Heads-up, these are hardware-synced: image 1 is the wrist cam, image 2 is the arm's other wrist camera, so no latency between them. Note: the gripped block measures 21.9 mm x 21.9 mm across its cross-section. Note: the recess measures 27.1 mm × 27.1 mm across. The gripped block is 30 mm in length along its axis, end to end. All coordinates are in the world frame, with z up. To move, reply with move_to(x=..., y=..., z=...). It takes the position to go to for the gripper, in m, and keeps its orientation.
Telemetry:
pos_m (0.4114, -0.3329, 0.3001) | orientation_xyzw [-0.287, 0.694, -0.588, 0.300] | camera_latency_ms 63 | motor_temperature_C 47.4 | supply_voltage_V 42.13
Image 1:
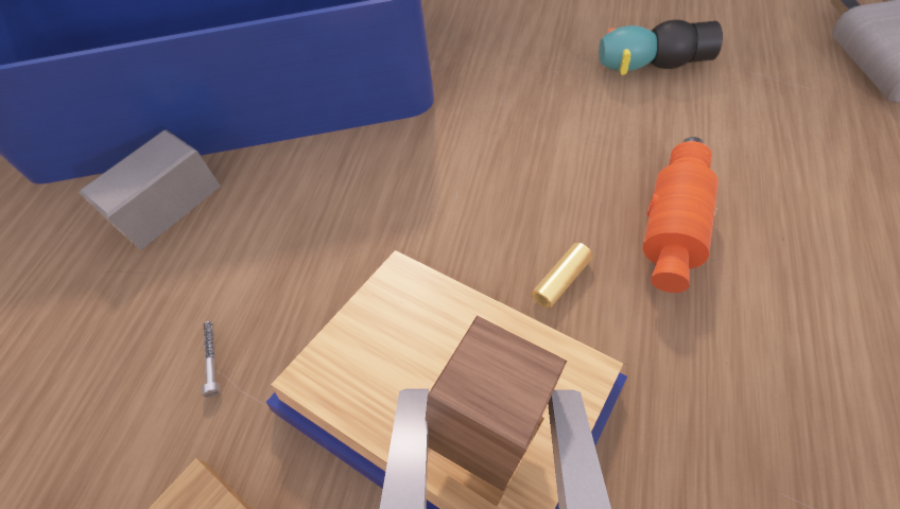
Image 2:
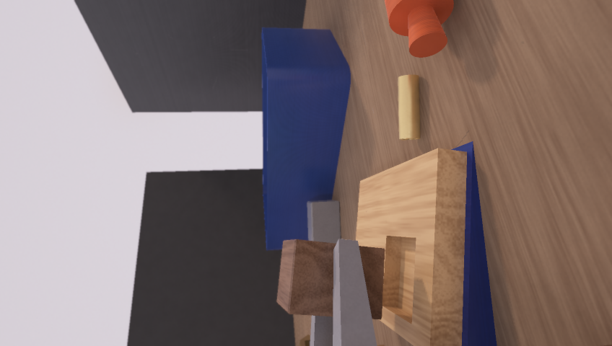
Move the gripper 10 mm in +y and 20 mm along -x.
move_to(x=0.3914, y=-0.3229, z=0.3001)
